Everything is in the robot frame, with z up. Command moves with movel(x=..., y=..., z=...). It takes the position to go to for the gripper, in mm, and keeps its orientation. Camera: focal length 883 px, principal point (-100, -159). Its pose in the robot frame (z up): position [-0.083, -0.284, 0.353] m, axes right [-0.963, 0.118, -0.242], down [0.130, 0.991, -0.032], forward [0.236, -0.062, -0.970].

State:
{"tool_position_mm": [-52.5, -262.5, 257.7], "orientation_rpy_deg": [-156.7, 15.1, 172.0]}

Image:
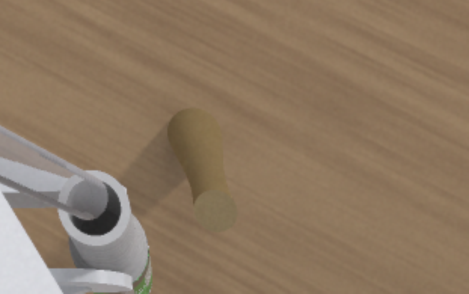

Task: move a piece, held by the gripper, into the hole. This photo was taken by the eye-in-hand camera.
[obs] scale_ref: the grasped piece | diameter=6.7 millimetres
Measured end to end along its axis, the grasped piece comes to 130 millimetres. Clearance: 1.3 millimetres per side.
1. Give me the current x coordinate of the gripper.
-52.5 mm

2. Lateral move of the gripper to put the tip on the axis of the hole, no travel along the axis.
movel(x=-52.4, y=-263.8, z=257.0)

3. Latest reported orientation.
[-156.7, 15.1, 172.0]
